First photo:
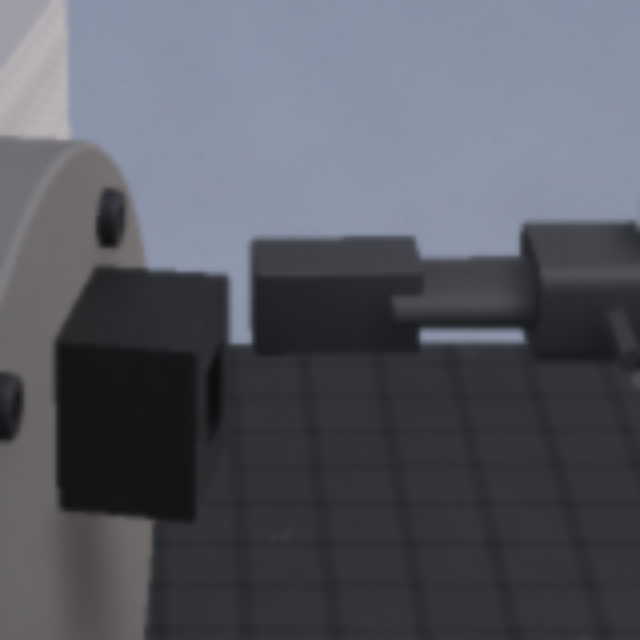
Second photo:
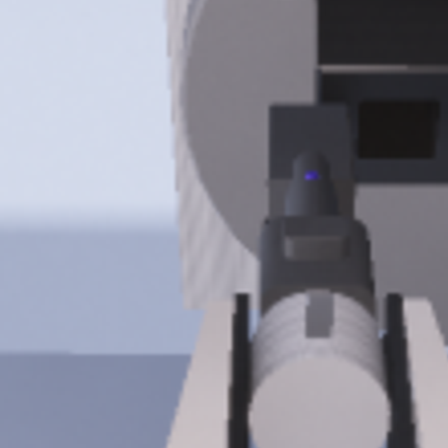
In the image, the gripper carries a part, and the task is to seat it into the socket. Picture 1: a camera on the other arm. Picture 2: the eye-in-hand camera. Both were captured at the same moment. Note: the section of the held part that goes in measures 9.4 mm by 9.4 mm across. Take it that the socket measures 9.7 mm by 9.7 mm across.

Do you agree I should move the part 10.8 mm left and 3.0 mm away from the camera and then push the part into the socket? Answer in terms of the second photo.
Not yet. That move goes the wrong way. Swing the part's rear end 13° away from the camera, pivoting on its tip. Move the part 10.8 mm right and 3.0 mm away from the camera. Then push it straight in.
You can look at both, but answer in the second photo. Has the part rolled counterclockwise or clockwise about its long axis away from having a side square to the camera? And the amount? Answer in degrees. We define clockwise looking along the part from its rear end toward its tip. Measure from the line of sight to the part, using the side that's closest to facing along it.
Clockwise, 2°
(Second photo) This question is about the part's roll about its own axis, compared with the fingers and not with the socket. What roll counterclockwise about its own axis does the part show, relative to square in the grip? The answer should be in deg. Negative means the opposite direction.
0
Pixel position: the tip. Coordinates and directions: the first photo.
[252, 296]
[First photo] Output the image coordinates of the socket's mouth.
[213, 397]
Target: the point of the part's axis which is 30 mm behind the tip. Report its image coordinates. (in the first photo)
[549, 291]
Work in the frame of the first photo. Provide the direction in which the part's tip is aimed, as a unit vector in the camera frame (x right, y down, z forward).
[-0.99, 0.01, 0.11]
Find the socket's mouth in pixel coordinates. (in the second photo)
[397, 130]
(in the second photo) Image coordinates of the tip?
[308, 137]
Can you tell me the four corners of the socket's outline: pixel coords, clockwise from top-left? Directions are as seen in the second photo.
[359, 100], [440, 100], [434, 159], [356, 159]
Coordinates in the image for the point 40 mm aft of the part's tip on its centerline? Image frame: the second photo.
[317, 356]
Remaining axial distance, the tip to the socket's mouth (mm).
3.6 mm
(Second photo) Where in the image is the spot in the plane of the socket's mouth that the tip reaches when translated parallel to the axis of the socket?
[307, 116]
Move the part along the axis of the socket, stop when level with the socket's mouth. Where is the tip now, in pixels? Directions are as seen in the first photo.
[218, 294]
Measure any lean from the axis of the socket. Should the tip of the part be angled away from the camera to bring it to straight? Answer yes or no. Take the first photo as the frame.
yes
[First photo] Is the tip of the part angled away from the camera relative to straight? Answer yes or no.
no
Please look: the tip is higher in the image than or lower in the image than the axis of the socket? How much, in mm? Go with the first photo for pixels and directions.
Higher, 10.8 mm
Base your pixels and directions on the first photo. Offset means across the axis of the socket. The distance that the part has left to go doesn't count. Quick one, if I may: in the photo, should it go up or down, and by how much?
Down, 10.8 mm
